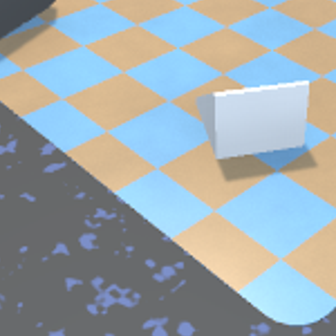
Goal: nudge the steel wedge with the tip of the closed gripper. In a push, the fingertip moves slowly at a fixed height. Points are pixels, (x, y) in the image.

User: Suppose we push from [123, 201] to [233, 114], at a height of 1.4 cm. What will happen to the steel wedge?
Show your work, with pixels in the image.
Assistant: In the image, it goes mostly right.
The center of mass is at [251, 110]. Projected to the push's height, it's at [251, 100].
The push's line passes through the center of mass.
Pushing right, through the center of mass, slides it with almost no turn.
Answer: It slides along with almost no turn.
